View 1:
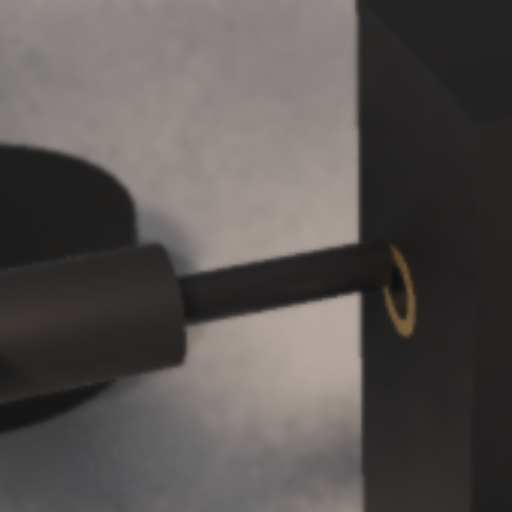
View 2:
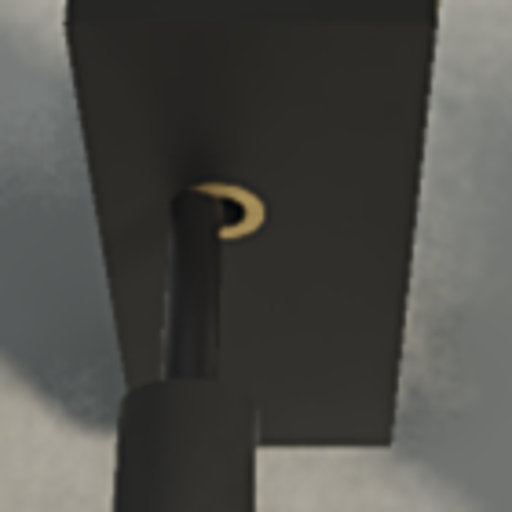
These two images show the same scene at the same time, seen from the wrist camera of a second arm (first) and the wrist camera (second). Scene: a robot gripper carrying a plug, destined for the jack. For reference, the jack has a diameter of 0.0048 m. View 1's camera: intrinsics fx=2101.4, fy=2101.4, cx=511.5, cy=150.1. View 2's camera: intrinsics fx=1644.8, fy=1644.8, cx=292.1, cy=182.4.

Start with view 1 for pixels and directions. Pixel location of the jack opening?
(398, 290)
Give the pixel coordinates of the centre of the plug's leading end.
(390, 261)
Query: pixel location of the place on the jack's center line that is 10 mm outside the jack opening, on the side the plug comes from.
(277, 314)
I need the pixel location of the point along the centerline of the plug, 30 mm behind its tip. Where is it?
(11, 334)
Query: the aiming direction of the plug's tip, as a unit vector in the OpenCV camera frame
[0.92, -0.16, 0.36]
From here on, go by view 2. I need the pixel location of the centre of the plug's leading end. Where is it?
(196, 199)
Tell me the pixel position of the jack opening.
(216, 212)
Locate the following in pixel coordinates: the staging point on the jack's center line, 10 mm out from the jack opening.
(212, 324)
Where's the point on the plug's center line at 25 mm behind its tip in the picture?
(184, 504)
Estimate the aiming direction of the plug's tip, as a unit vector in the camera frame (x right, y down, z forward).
[0.00, -0.82, 0.58]
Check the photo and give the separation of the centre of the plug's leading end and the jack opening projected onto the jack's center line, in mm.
0.1 mm
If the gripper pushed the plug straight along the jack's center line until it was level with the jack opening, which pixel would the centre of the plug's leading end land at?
(196, 197)
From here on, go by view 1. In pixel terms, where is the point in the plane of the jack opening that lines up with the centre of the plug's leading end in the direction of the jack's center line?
(392, 261)
